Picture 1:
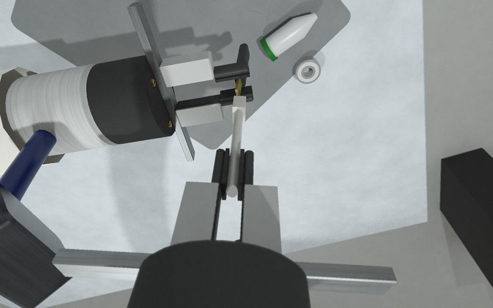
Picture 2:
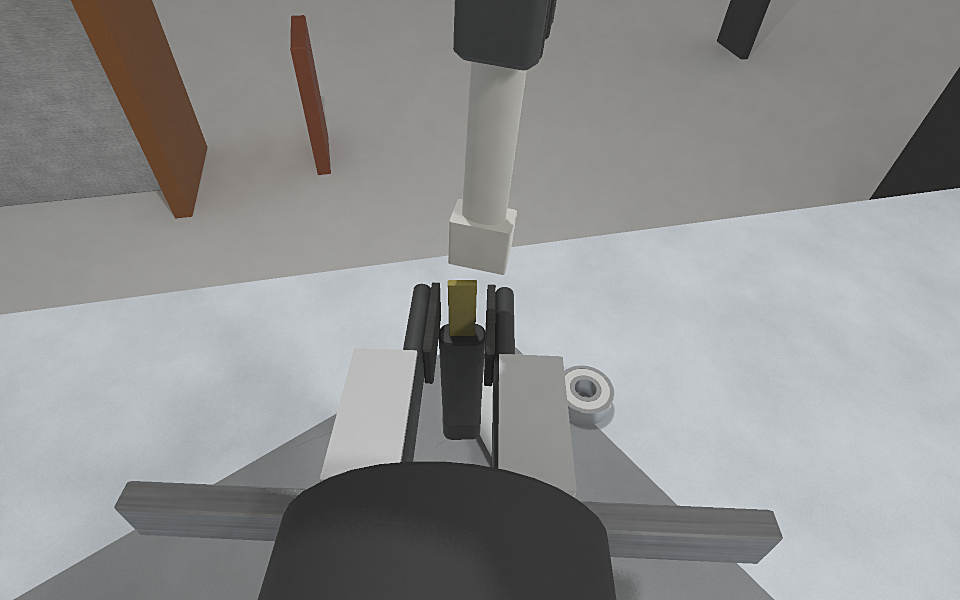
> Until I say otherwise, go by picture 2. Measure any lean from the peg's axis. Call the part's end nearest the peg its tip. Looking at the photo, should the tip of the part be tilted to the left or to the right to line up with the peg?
To the right.
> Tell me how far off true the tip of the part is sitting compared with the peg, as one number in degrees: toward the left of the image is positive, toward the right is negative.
2°
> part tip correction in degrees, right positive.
2
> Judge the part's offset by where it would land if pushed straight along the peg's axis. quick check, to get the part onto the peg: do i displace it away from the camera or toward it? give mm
toward the camera, 1.5 mm
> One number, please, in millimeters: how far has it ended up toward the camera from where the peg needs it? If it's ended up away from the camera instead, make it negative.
-1.5 mm
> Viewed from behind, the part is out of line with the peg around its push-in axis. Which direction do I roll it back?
Counterclockwise
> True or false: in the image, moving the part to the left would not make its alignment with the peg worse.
True
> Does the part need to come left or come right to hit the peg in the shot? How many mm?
Left, 4.0 mm
